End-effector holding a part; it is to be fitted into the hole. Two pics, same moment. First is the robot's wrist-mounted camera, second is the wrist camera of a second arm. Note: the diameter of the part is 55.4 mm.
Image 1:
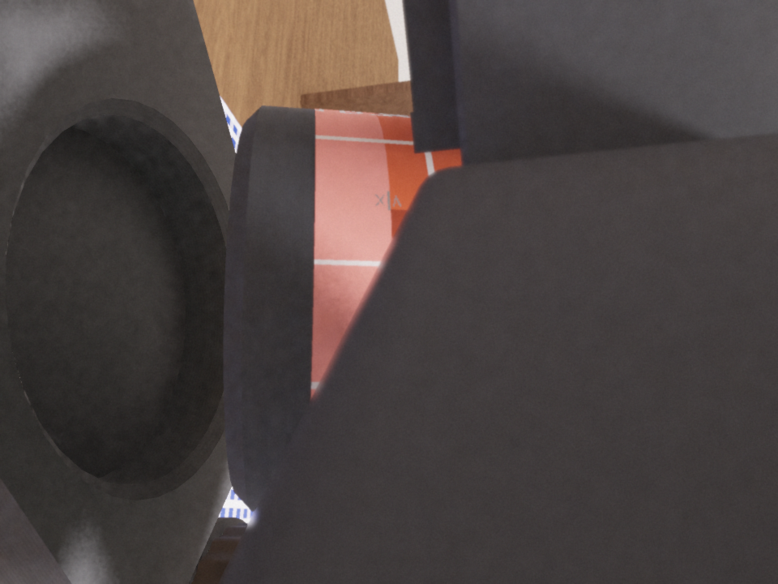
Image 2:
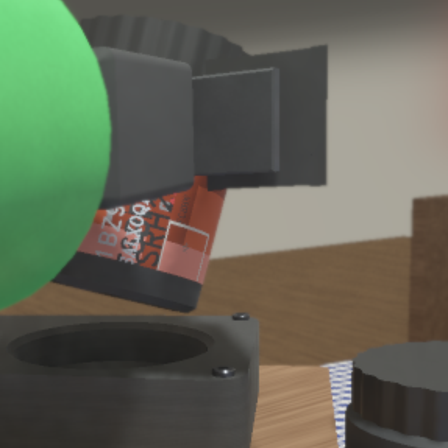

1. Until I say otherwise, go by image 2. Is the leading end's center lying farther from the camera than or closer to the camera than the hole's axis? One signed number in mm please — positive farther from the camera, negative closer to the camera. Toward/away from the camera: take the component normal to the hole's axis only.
-6

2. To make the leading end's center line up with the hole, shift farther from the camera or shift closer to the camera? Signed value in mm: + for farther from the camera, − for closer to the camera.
6

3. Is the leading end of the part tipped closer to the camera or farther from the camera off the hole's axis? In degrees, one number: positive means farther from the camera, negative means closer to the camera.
-10.7
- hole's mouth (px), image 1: (166, 297)
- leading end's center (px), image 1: (248, 306)
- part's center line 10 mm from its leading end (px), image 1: (317, 307)
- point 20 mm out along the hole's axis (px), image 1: (285, 289)
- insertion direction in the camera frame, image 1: [-0.98, 0.07, 0.17]
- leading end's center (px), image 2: (97, 292)
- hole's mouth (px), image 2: (108, 342)
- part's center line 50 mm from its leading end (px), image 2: (140, 121)
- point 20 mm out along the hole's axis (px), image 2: (105, 276)
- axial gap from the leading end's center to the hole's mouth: 16 mm
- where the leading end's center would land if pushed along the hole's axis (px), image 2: (99, 347)
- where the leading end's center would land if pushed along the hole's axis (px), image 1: (144, 313)

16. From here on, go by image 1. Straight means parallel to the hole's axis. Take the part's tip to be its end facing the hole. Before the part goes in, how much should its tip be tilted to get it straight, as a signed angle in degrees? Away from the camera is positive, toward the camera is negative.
+18.8°

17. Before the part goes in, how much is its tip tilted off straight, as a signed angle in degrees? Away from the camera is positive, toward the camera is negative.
-18.8°

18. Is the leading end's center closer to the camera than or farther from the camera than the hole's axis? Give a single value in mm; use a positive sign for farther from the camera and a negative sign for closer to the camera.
-6

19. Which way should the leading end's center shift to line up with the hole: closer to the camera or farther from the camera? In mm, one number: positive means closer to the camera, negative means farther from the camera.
-6
